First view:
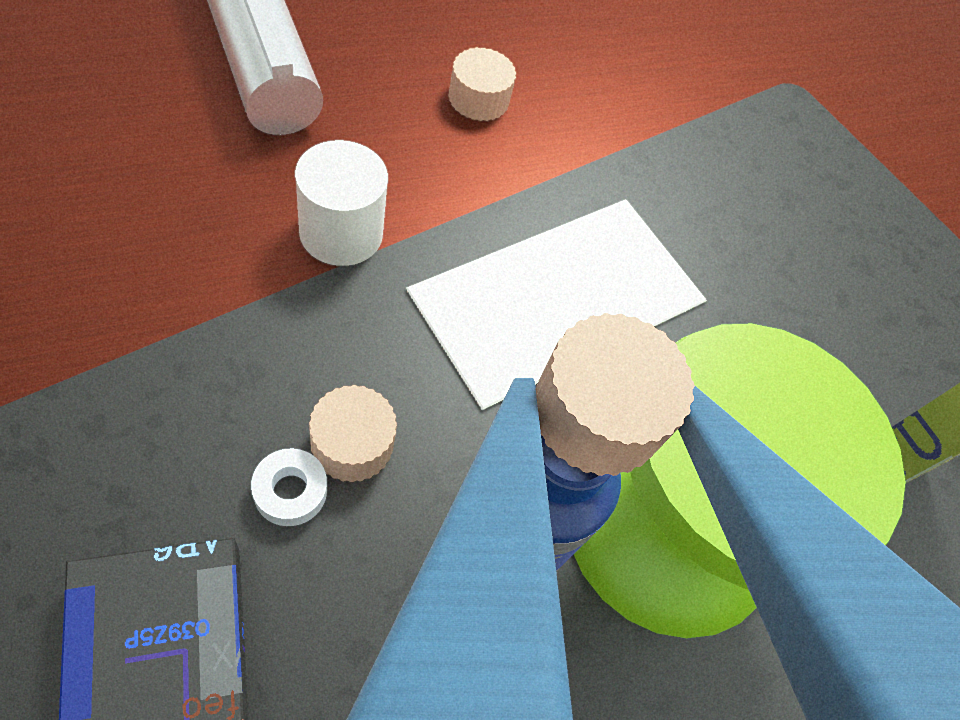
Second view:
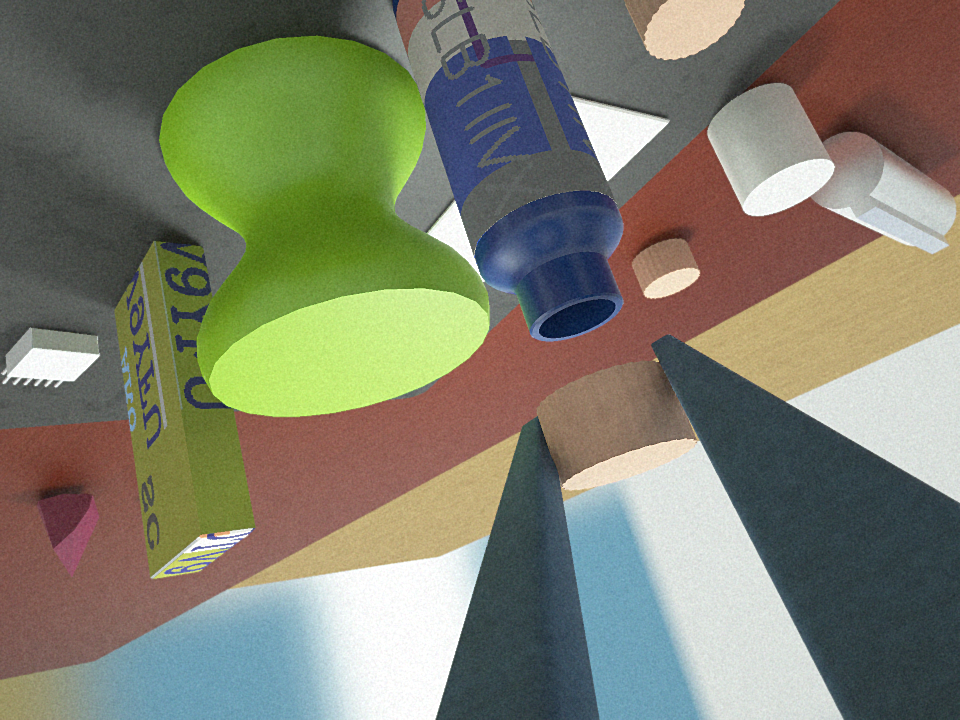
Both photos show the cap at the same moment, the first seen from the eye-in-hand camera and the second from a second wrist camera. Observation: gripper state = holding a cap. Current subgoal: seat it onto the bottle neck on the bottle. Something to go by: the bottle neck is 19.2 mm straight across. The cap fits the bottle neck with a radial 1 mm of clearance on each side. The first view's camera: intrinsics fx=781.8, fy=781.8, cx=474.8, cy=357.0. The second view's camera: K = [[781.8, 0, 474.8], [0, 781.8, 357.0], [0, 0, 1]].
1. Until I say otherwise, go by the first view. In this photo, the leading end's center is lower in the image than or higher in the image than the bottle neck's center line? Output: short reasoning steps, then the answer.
Leading end at (598, 411), bottle neck at (574, 445)
Gap along the axis ≈ 14.9 mm
Pushed straight on, it lands at (577, 441)
Its miss has a component of 4.1 px up in the image
Scale that way ≈ 4.48 px/mm
Offset = 4.1 / 4.48 = 0.9 mm
Final answer: higher
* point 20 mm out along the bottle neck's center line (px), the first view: (603, 404)
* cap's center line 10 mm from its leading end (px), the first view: (614, 388)
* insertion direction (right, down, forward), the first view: [-0.16, 0.48, 0.86]
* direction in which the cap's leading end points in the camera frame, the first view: [-0.16, 0.48, 0.86]
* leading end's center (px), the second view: (601, 390)
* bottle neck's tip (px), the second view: (577, 319)
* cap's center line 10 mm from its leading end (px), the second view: (619, 439)
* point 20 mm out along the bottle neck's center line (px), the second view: (612, 413)
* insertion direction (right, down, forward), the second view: [-0.28, -0.89, 0.35]
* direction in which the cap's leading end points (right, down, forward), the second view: [-0.28, -0.89, 0.35]
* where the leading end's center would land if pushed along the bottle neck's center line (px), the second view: (575, 322)

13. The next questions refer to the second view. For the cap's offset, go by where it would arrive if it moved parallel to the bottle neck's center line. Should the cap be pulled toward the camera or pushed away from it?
pulled

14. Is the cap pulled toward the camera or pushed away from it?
pushed
